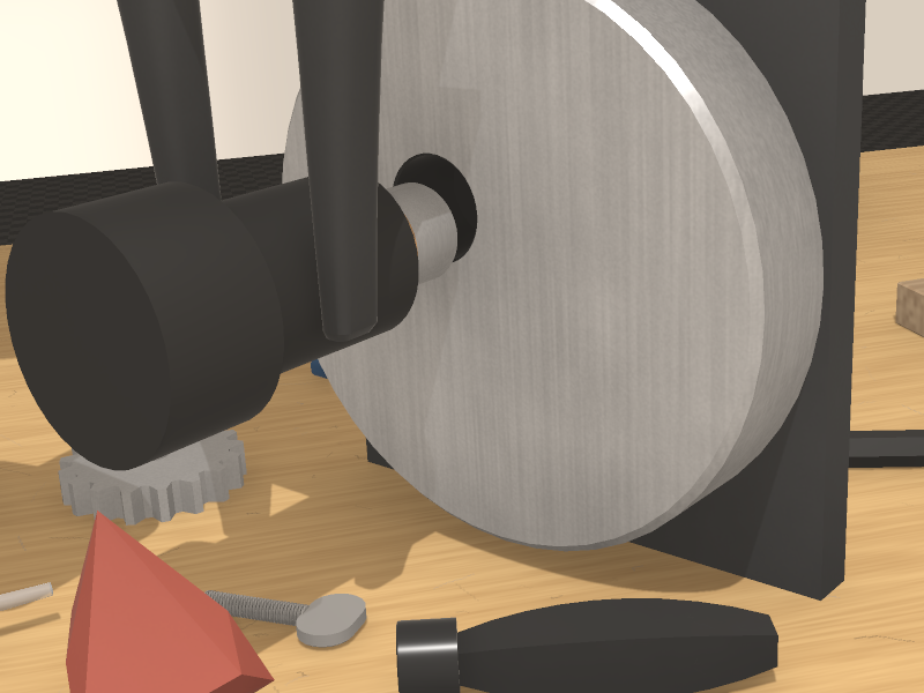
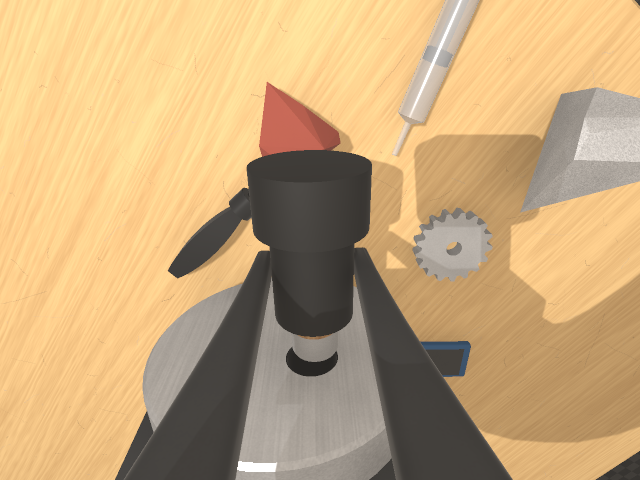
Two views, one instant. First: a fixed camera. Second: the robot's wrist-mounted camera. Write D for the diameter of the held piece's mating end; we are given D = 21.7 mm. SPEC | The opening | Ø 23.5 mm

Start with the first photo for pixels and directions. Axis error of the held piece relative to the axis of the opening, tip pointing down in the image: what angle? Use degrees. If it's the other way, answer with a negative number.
0
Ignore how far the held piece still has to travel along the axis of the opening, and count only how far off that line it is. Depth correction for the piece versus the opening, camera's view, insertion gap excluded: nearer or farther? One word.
nearer
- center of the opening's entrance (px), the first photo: x=433, y=209
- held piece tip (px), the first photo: x=421, y=230
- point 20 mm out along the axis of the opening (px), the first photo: x=370, y=230
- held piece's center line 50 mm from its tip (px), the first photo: x=249, y=288
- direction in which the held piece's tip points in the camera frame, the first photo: [0.65, -0.28, 0.71]
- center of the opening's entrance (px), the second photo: x=311, y=357
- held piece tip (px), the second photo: x=315, y=346
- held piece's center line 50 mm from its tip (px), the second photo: x=312, y=254
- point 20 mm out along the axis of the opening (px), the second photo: x=310, y=322
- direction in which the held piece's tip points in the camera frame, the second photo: [0.02, 0.90, 0.43]
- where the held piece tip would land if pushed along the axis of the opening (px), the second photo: x=315, y=350
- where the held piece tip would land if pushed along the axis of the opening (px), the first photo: x=429, y=227
